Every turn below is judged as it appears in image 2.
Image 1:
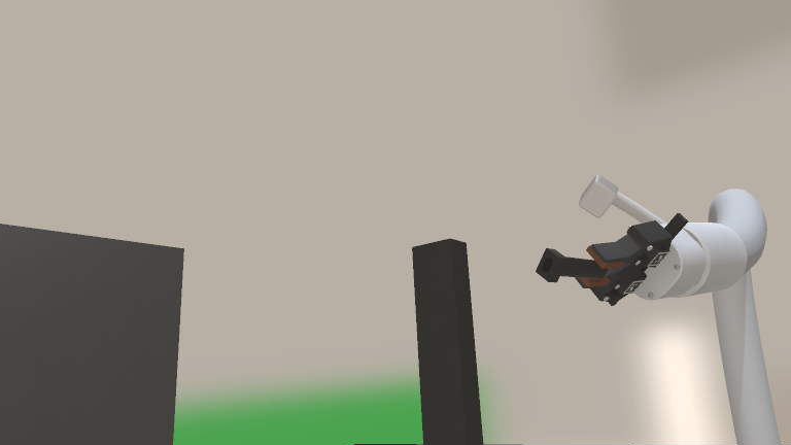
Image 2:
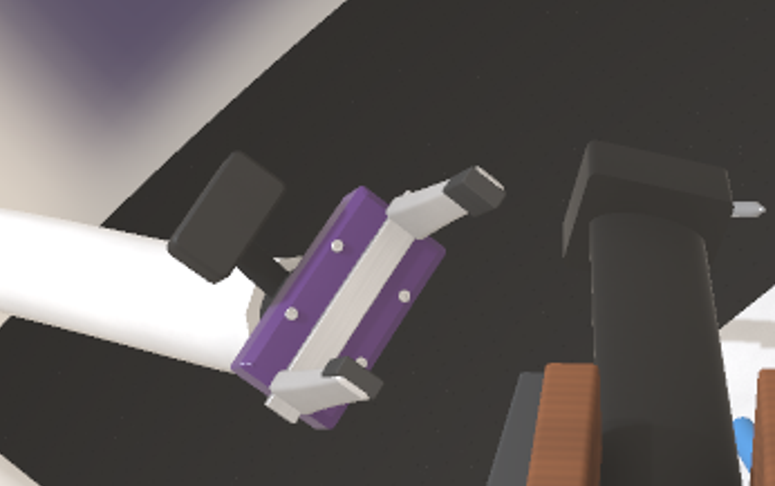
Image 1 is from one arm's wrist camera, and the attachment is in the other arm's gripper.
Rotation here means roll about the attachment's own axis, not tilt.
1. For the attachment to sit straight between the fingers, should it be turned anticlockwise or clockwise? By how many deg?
anticlockwise, 16°
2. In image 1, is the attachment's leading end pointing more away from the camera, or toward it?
toward
